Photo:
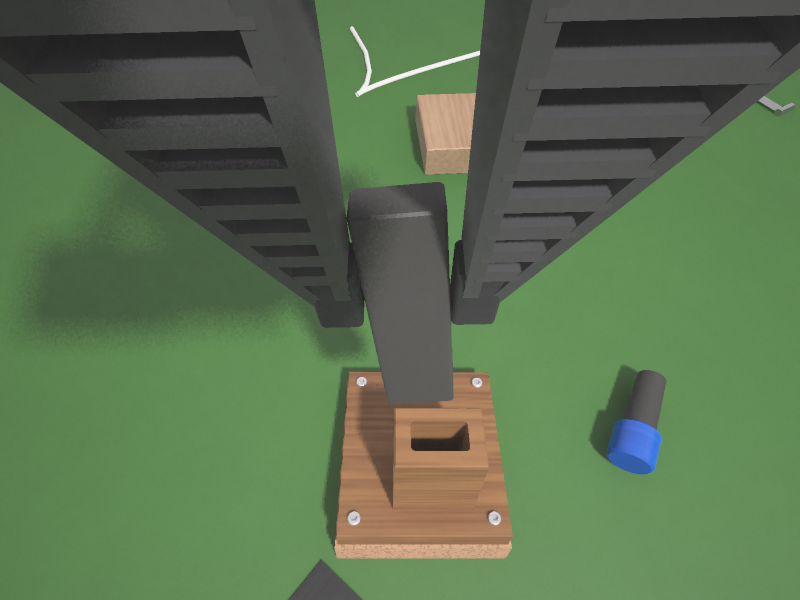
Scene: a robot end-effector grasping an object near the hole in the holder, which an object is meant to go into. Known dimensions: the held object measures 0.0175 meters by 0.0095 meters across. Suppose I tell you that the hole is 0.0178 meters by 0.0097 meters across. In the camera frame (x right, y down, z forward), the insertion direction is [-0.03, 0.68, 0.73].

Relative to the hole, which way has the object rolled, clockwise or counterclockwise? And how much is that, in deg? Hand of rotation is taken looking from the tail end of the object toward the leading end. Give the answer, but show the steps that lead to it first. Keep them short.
Across its leading end, its midline runs from (389, 389) to (451, 386)
Matched to the hole, that would run from (389, 389) to (451, 386)
So it's rolled about 0°
Answer: 0°

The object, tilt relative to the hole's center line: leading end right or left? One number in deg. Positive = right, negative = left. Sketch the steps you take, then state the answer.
Leading end at (420, 387)
50 mm back along its center line: (402, 247)
If it were straight, that would be at (433, 246)
The difference has a component of 30.6 px left
At about 5.15 px/mm, that's 30.6 / 5.15 = 5.9 mm
Its tail end leans asin(5.9 / 50) = 7° that way, so its leading end points right
Answer: 7

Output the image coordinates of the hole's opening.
(439, 435)

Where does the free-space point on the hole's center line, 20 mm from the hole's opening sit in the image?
(445, 401)

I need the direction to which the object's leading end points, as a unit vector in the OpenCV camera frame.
[0.09, 0.68, 0.73]

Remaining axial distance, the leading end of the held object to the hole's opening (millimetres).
25.0 mm

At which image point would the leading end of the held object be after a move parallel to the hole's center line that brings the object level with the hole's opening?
(415, 432)
